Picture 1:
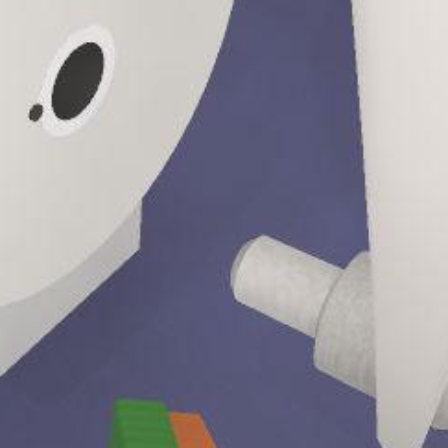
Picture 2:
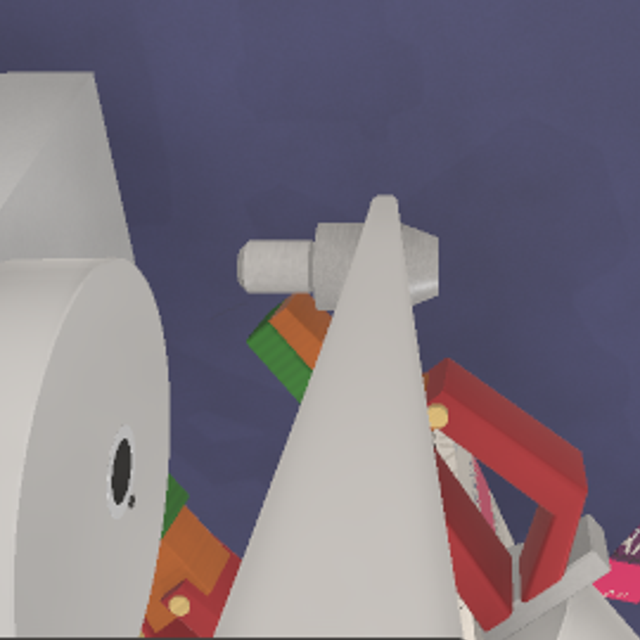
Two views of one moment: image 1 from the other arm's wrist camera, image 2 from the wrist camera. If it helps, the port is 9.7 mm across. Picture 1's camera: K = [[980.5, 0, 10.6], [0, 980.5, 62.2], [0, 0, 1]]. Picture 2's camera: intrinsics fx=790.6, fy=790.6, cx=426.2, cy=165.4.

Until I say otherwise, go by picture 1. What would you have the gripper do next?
Swing the grasped plug's tail end 3 degrees toward the bottom of the picture, pivoting on its tip. Move the grasped plug 10.9 mm toward the top of the picture and 32.5 mm toward the viewer. Then guide it straight in.
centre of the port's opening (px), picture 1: [78, 81]
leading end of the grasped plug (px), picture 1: [242, 264]
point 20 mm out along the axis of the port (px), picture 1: [229, 151]
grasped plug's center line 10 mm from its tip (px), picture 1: [313, 296]
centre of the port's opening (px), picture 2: [121, 471]
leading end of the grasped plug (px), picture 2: [241, 266]
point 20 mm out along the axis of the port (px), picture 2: [251, 466]
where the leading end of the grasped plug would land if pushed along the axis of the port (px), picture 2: [151, 268]
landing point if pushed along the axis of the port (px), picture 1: [145, 211]
